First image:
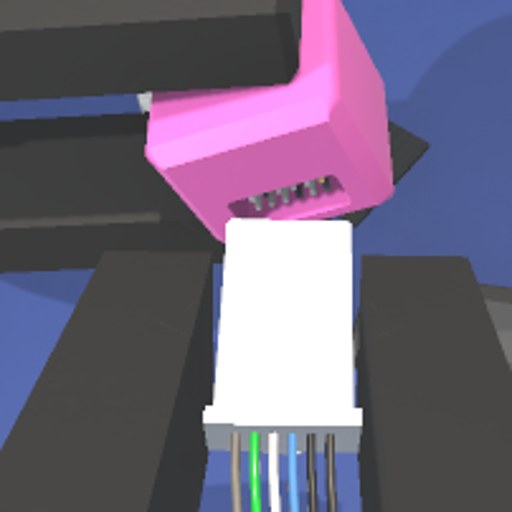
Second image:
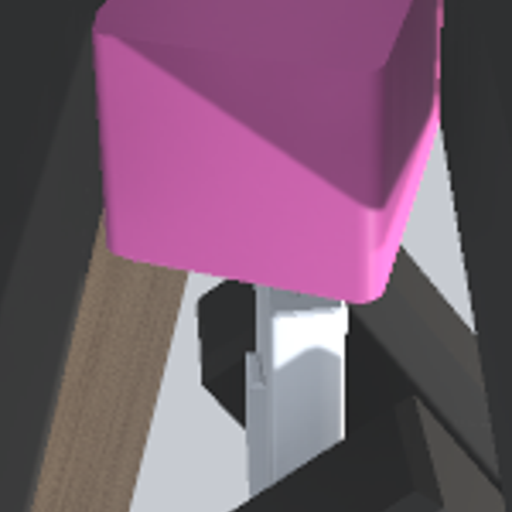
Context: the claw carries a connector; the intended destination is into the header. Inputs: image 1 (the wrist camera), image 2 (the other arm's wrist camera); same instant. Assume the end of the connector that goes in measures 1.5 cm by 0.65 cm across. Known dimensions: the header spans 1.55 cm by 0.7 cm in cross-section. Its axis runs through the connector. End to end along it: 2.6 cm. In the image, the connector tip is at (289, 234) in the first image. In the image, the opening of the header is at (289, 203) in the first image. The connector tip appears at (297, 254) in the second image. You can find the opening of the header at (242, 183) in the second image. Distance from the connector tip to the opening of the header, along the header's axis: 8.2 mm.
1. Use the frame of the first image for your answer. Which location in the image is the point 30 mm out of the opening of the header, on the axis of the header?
(291, 415)

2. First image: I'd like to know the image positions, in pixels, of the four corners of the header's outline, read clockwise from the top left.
(224, 204), (334, 173), (353, 203), (247, 232)

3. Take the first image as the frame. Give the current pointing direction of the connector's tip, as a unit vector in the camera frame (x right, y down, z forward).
[0.00, -0.78, 0.62]

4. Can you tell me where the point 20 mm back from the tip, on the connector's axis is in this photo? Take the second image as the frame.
(298, 434)

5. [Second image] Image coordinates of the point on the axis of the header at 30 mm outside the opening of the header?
(252, 447)

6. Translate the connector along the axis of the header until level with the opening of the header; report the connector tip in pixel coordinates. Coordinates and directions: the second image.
(296, 178)

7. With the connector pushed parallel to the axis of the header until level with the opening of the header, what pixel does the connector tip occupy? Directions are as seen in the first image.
(288, 182)

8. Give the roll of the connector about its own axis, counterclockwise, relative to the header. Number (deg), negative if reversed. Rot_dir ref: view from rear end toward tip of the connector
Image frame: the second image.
-24

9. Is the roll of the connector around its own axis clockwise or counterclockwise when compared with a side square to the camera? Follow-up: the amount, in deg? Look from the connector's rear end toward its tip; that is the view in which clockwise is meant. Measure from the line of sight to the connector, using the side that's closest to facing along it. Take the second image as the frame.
Clockwise, 7 degrees

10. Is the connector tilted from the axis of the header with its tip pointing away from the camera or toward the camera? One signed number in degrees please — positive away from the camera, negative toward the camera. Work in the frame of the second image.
2

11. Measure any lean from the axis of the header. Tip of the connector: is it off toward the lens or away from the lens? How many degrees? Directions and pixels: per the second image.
Away from the lens, 2°

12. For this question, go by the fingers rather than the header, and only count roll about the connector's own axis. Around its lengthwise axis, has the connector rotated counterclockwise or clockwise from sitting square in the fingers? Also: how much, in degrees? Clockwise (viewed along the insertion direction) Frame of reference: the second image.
0 degrees

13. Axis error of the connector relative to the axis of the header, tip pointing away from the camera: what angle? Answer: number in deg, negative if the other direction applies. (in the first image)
-1
